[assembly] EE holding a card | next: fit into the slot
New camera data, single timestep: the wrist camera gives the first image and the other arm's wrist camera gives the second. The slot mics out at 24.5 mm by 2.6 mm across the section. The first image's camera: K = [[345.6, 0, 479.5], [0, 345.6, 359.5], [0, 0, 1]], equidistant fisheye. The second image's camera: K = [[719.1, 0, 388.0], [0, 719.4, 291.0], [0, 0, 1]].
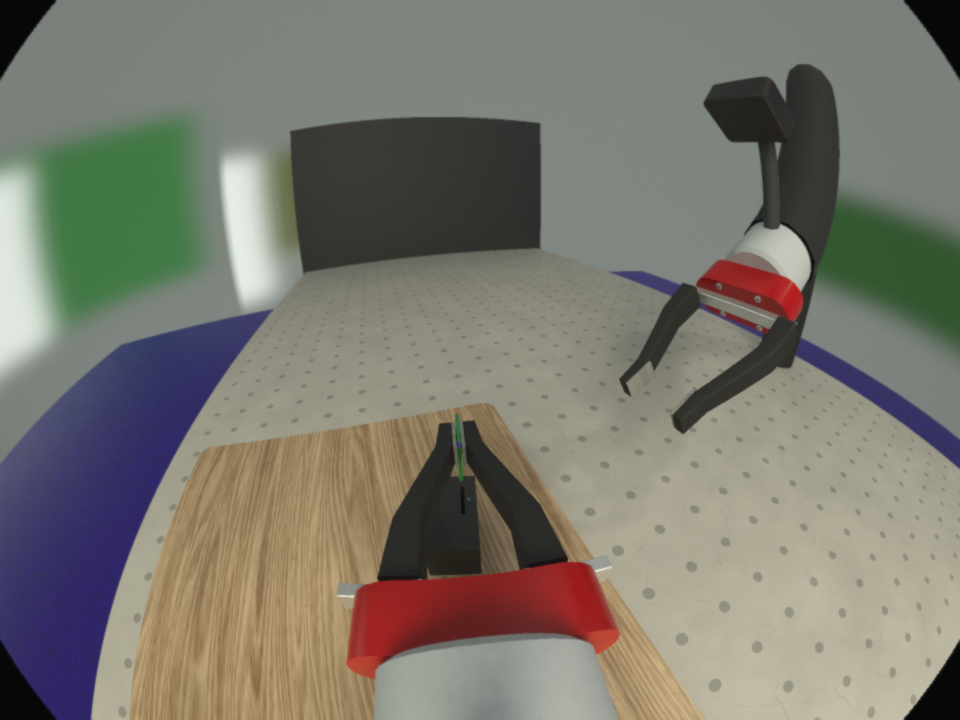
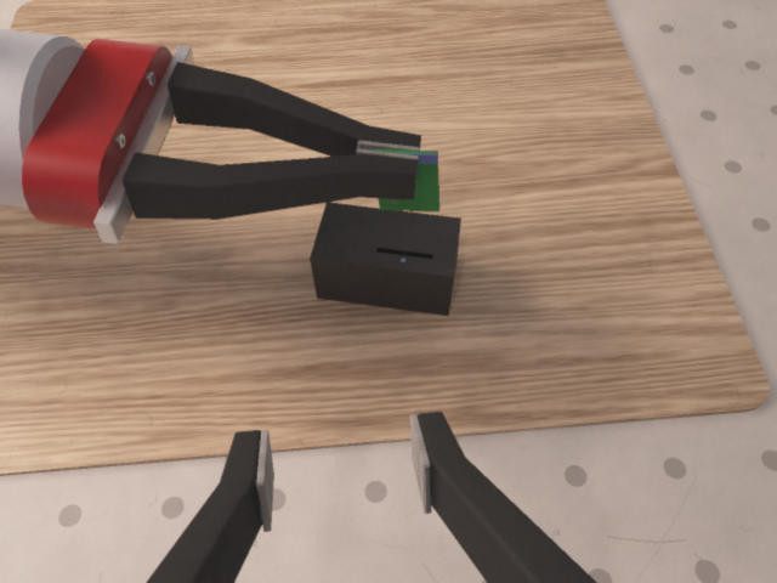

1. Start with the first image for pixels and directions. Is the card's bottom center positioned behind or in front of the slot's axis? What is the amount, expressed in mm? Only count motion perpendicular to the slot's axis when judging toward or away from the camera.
2.1 mm behind
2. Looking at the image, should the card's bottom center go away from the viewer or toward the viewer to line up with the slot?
Toward
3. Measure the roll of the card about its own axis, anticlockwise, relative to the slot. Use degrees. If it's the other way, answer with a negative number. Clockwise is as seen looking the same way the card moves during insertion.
3
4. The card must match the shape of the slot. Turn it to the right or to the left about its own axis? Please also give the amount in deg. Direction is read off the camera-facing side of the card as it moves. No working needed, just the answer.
3 degrees left
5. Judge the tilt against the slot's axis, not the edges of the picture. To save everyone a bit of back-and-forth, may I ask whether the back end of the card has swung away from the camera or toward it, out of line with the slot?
Toward
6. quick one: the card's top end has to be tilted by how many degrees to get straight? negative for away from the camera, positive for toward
-4°
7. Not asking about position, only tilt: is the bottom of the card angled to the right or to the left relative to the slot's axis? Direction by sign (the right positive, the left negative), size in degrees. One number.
-1
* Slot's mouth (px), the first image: x=462, y=499
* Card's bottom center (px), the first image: x=459, y=466
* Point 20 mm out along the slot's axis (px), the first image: x=460, y=478
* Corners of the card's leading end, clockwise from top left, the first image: x=456, y=452, x=460, y=452, x=463, y=481, x=459, y=481
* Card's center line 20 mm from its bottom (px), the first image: x=458, y=442
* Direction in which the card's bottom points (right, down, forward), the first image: [0.00, 0.87, 0.50]
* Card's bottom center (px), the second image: x=409, y=209
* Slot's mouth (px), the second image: x=404, y=253
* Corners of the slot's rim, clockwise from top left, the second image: x=377, y=247, x=433, y=254, x=432, y=259, x=376, y=252
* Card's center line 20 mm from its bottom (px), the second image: x=406, y=174
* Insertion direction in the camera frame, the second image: [0.02, 0.57, 0.82]
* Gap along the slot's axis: 29.0 mm
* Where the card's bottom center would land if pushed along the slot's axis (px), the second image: x=409, y=253
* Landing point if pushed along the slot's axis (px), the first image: x=462, y=497
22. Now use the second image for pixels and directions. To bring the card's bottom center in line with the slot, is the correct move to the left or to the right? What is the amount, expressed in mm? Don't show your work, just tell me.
2.0 mm left
